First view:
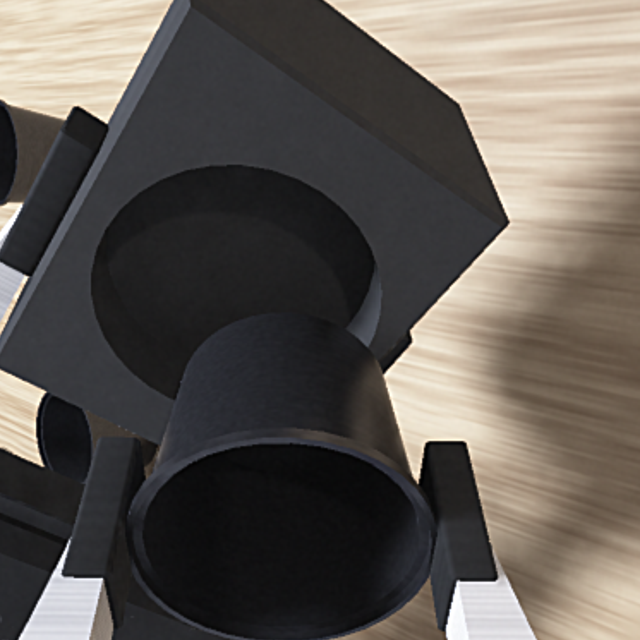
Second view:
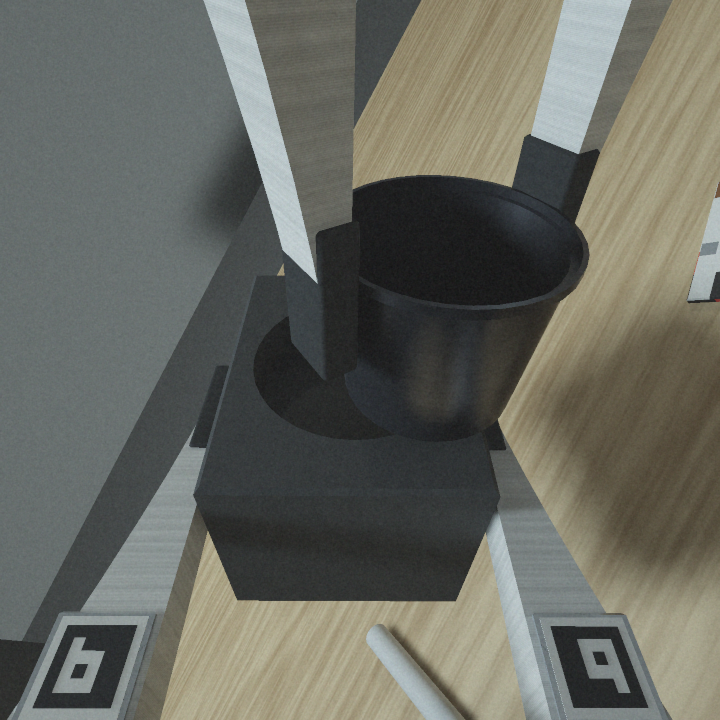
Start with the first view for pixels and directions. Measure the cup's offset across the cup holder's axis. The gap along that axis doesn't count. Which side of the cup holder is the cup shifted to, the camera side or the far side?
The far side, 17.6 mm.
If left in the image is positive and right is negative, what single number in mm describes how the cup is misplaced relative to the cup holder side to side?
-9.6 mm
